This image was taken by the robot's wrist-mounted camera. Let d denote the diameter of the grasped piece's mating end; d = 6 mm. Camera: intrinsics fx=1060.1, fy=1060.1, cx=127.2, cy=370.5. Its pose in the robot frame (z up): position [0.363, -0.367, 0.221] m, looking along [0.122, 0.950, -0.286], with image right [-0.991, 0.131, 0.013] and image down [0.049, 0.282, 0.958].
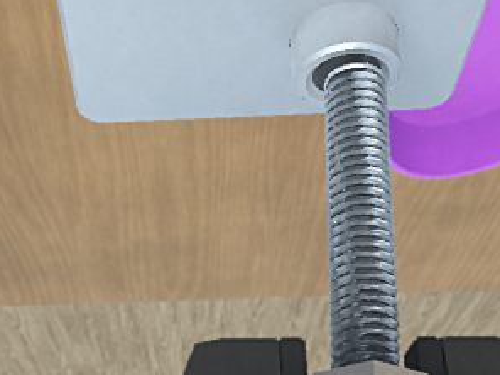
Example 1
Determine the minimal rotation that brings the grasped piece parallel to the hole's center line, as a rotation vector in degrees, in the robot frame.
[-3, -3, 0]
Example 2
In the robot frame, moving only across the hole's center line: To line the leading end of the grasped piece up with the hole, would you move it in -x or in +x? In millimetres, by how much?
0 mm
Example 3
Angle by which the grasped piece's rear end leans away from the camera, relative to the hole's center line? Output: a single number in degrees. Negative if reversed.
-3
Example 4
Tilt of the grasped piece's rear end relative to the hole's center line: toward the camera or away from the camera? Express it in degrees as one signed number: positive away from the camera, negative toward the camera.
-3
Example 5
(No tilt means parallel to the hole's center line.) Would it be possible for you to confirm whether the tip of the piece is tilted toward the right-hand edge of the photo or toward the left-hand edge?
It is tilted toward the right-hand edge.
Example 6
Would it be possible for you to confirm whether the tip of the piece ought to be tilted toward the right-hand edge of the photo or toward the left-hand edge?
It ought to be tilted toward the left-hand edge.
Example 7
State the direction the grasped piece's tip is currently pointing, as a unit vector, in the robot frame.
[-0.05, 0.12, -0.99]
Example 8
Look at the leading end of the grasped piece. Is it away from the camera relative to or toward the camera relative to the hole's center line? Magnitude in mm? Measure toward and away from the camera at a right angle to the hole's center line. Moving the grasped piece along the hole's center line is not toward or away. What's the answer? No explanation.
Toward, 2 mm
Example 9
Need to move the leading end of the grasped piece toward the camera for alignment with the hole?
No
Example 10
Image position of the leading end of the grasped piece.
[354, 81]
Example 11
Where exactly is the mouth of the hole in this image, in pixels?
[347, 80]
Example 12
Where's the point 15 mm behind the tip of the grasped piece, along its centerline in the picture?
[359, 214]
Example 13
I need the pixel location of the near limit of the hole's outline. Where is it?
[345, 59]
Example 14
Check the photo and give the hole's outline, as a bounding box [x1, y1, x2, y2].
[312, 58, 382, 100]
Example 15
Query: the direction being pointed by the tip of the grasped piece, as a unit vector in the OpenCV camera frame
[0.05, -0.92, 0.39]
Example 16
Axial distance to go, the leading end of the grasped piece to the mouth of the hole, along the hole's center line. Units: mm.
2 mm
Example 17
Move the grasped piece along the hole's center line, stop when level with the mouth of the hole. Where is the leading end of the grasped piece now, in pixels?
[353, 65]
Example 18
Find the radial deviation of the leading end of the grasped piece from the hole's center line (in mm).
2 mm
